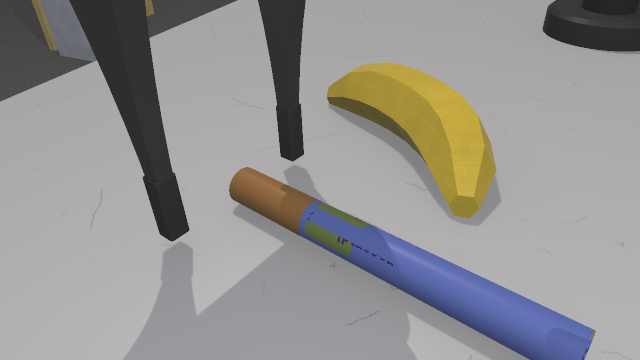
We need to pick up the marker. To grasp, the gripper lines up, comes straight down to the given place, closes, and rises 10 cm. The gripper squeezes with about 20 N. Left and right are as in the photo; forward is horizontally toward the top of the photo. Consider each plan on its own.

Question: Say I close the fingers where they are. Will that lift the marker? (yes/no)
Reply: yes

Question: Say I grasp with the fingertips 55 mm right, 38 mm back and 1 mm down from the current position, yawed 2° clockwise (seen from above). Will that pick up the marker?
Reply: Yes

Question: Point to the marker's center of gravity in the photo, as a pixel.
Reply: [374, 250]

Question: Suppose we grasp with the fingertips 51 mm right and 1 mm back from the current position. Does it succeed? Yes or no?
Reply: No

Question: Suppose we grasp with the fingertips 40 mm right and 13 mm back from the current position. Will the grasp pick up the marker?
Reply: Yes.

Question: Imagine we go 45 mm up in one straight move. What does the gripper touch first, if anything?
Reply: Nothing

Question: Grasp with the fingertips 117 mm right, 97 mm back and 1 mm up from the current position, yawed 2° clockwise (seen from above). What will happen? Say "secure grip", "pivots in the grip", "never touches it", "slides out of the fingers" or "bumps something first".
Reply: never touches it

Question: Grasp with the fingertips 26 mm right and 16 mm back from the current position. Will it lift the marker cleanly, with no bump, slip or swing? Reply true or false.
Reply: true

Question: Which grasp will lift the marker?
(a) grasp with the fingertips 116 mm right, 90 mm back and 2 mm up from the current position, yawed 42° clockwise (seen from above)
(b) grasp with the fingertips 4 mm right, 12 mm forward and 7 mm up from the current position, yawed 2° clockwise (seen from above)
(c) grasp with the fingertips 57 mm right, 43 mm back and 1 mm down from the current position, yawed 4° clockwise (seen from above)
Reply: (c)

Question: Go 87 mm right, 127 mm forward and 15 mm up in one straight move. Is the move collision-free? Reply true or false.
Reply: false

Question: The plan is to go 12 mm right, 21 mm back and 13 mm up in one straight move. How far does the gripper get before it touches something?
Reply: All the way

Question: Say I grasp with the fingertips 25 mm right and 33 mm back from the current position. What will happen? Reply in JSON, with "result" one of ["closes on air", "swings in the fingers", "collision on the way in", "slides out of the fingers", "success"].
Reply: {"result": "success"}

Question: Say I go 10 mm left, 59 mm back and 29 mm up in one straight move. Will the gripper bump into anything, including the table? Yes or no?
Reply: No
